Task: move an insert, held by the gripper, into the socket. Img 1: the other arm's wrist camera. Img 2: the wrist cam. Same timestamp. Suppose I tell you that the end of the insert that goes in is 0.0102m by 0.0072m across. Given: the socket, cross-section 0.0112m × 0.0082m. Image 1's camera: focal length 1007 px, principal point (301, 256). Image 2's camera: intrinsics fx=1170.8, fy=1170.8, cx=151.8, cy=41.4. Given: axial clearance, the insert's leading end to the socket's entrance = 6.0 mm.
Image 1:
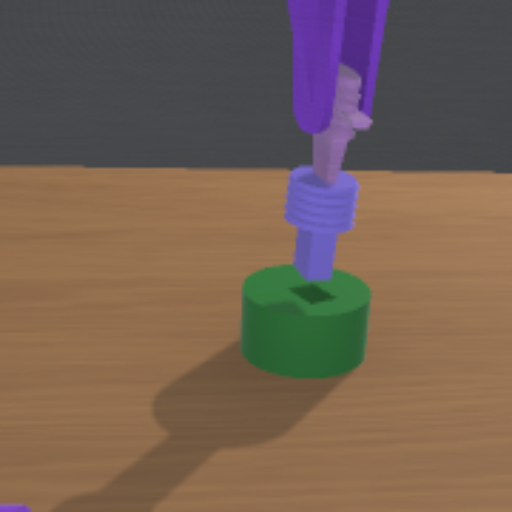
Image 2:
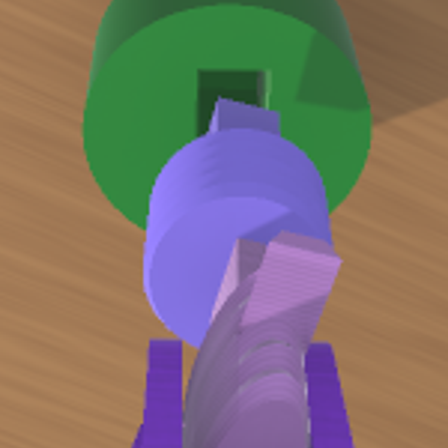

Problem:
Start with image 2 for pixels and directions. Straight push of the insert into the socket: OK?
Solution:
No. Swing the insert's tail end 3° away from the viewer, pivoting on its leading end. Twist it 14° anticlockwise, as seen from its tail end. Then slide it straight in.
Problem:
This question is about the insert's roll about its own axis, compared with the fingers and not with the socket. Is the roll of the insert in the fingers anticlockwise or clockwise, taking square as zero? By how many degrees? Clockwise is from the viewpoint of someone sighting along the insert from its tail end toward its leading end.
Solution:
14° clockwise
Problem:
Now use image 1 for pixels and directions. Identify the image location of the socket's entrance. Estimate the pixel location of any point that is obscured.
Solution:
(311, 293)
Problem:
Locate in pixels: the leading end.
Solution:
(311, 272)
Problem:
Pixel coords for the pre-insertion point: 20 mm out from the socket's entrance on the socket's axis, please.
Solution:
(316, 224)
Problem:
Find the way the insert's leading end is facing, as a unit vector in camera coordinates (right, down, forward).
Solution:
[-0.11, 0.92, 0.39]
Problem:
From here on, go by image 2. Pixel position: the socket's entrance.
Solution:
(232, 112)
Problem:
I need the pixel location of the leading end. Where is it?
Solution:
(236, 139)
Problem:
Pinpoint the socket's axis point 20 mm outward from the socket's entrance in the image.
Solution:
(238, 206)
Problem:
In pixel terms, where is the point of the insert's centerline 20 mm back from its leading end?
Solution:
(237, 234)
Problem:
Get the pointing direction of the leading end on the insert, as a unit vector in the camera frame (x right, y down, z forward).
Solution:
[0.06, -0.41, 0.91]
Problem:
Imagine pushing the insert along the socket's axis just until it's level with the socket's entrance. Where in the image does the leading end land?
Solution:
(234, 113)
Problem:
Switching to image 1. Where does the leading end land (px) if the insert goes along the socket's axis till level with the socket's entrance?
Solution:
(310, 293)
